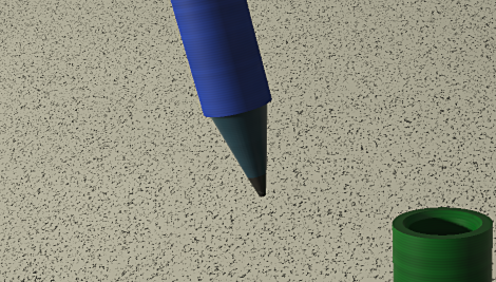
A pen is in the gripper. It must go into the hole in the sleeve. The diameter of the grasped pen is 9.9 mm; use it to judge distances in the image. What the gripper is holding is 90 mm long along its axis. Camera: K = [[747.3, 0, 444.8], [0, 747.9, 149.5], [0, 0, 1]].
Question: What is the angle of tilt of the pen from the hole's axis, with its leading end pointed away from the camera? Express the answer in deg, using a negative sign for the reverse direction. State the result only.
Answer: 4

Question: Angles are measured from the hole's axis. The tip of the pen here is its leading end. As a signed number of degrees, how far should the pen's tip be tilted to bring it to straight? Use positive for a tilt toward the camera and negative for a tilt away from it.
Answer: +4°

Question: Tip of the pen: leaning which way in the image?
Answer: Right

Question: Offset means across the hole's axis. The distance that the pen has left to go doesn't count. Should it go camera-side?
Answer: No.

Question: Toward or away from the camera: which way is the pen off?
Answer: Toward the camera

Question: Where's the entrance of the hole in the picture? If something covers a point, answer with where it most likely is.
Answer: (442, 222)

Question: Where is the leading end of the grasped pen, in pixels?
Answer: (262, 195)

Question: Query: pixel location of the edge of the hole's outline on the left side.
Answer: (408, 223)

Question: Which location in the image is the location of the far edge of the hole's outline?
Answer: (438, 211)

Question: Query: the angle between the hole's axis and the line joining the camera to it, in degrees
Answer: 72°

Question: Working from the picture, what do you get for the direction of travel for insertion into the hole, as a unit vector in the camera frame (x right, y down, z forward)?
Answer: [0.00, 0.98, 0.22]

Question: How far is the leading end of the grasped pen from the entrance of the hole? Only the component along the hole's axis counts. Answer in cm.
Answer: 0.63 cm

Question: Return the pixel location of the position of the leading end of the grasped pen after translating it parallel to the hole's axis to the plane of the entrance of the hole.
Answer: (264, 235)

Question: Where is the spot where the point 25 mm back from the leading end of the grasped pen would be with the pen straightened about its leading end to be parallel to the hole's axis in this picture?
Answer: (253, 28)
